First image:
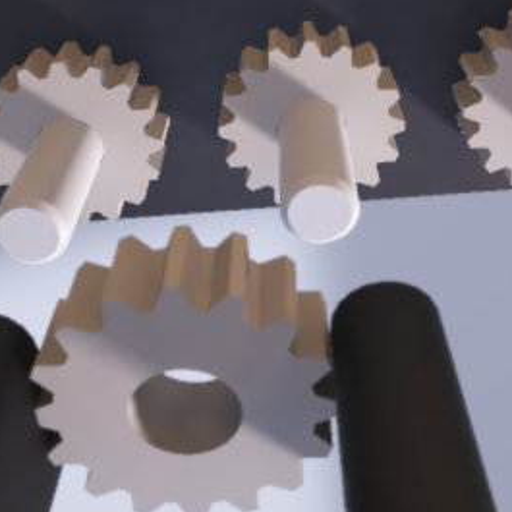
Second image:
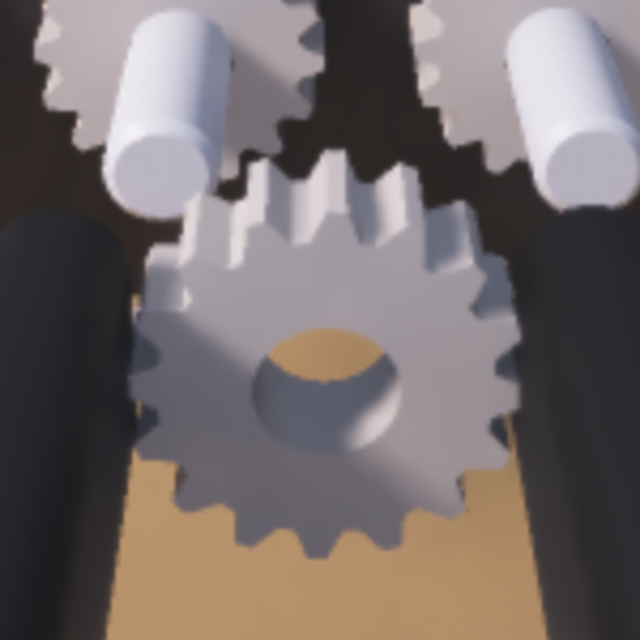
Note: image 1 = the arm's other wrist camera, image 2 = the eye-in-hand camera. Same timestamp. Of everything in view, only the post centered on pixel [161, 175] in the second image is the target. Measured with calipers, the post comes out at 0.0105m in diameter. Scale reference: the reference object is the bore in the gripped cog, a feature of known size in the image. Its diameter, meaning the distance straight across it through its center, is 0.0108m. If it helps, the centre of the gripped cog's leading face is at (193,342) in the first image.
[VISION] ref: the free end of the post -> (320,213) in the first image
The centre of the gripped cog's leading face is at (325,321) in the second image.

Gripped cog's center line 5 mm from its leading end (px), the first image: (189,378)
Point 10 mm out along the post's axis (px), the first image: (324,259)
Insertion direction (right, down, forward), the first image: [0.00, -0.40, 0.92]
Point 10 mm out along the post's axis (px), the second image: (151,233)
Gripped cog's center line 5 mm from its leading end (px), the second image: (325,357)
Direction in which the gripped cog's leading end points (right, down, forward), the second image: [-0.04, -0.33, 0.94]
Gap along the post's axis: 23 mm
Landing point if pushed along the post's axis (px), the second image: (323,175)
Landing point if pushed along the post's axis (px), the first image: (209,220)
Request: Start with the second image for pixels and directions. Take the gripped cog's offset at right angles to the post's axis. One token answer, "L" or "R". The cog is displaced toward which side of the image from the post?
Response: R
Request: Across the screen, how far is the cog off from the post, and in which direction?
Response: 14 mm to the right
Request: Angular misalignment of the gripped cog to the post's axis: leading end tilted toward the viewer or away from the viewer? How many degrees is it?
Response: Away, 1.1°
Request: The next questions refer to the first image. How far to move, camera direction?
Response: 1 mm toward the camera.
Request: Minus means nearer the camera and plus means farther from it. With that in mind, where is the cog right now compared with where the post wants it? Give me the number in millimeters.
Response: +1 mm
